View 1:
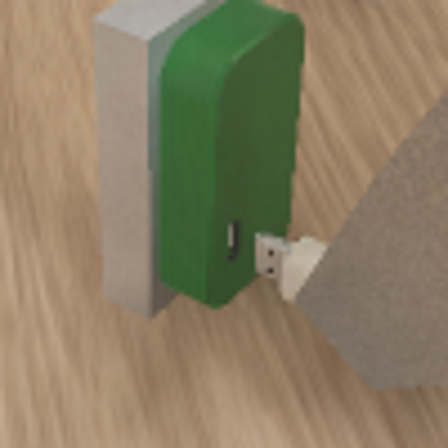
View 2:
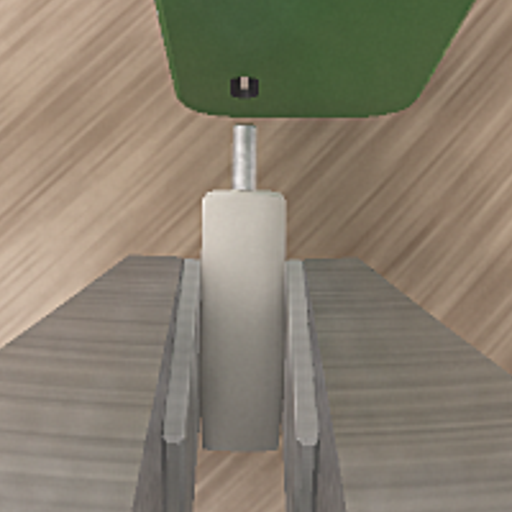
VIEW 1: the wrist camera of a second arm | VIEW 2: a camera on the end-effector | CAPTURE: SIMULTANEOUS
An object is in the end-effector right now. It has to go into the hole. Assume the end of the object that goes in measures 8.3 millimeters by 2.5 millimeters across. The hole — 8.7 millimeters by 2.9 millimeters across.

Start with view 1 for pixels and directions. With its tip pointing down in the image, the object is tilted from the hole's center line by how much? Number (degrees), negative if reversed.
0.2
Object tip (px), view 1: [258, 250]
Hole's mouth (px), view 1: [234, 240]
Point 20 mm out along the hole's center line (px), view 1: [335, 286]
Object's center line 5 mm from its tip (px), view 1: [283, 261]
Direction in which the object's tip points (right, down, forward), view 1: [-0.81, -0.40, 0.43]
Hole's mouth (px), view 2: [244, 88]
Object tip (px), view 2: [245, 132]
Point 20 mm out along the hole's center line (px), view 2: [240, 278]
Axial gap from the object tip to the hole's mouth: 4.7 mm
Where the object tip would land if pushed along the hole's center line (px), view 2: [245, 88]
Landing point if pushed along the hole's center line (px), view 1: [235, 240]
